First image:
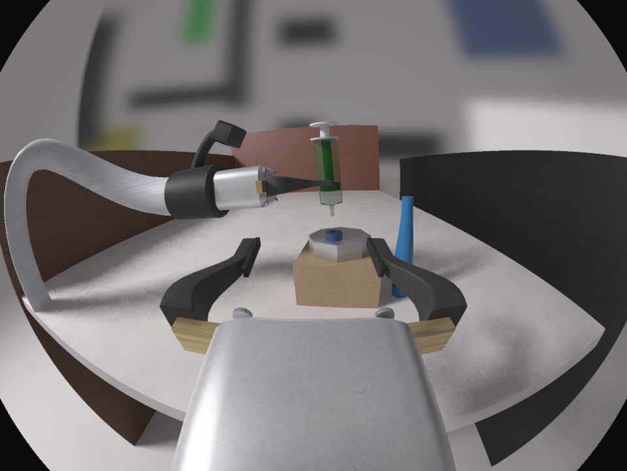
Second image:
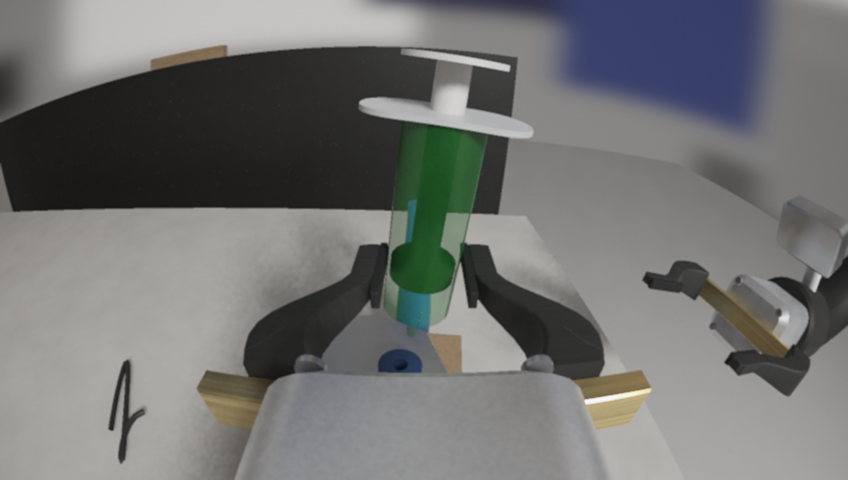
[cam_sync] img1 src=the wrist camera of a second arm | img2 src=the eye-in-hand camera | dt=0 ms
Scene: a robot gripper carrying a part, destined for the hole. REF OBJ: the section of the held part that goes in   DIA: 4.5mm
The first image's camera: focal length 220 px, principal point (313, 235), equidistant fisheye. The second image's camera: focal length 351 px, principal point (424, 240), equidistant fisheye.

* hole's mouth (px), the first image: (333, 231)
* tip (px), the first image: (332, 215)
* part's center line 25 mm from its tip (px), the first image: (330, 192)
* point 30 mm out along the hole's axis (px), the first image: (333, 204)
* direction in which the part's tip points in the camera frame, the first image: [0.10, 0.93, 0.36]
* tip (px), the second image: (411, 333)
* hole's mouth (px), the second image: (400, 364)
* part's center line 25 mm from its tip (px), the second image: (420, 280)
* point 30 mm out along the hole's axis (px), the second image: (401, 308)
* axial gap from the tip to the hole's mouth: 18 mm
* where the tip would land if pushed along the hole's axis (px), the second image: (409, 366)
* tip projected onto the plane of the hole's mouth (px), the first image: (333, 232)
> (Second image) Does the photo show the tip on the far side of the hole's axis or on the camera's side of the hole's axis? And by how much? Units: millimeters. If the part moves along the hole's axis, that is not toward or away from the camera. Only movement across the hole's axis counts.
1 mm to the camera's side
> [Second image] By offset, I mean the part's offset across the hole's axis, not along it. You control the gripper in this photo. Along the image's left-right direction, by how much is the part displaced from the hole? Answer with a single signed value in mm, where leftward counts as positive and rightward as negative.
-4 mm
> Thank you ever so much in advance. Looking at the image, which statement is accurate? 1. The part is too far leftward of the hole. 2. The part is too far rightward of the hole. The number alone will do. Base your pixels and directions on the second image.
2
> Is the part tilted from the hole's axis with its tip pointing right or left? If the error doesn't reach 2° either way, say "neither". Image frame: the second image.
left
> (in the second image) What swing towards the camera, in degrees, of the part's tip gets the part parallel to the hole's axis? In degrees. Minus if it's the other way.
+3
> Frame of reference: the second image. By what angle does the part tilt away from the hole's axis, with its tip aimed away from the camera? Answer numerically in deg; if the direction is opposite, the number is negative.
+3
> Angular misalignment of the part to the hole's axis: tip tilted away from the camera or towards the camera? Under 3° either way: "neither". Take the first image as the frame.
away
